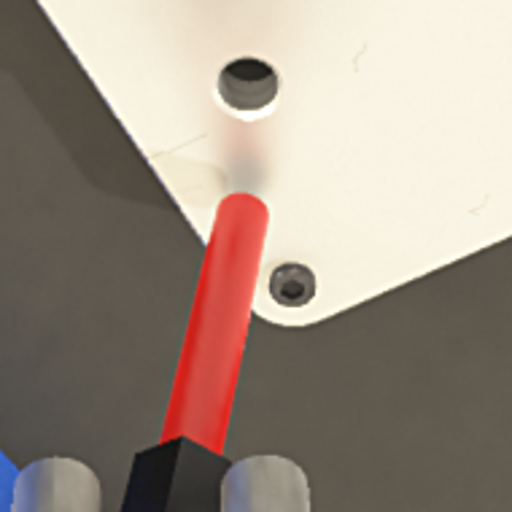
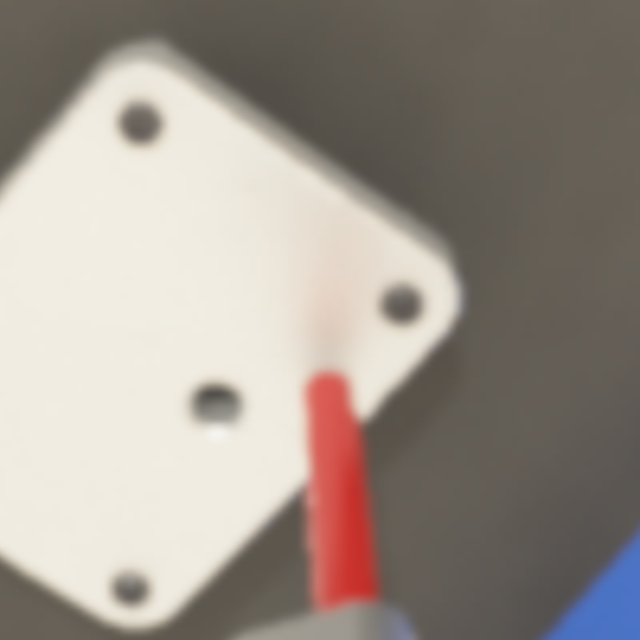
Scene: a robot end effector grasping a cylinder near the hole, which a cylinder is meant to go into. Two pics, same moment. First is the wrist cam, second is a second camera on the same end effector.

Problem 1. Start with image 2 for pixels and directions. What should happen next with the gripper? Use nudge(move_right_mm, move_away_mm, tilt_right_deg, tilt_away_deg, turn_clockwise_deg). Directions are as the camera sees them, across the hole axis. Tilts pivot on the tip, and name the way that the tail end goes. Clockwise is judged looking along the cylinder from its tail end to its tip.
nudge(-10.8, 4.5, -2, -4, 0)
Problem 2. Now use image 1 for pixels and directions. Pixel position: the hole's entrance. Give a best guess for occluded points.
(247, 87)
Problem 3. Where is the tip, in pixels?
(242, 215)
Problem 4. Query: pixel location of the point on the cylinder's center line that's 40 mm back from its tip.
(181, 487)
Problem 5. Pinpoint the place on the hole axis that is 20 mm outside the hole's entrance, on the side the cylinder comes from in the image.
(239, 203)
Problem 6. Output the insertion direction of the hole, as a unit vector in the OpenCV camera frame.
[0.07, -0.56, 0.83]
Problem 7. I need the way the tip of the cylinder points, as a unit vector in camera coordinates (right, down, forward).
[0.15, -0.55, 0.82]
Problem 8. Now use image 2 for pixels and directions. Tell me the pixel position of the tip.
(327, 390)
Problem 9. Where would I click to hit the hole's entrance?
(215, 407)
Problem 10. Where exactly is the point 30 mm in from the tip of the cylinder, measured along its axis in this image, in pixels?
(346, 589)
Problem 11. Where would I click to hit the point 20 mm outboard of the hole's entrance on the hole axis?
(206, 518)
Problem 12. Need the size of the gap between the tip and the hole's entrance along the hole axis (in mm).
3 mm
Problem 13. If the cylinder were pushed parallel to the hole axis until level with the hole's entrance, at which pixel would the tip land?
(327, 373)
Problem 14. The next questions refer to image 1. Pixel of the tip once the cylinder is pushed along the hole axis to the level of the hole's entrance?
(243, 196)
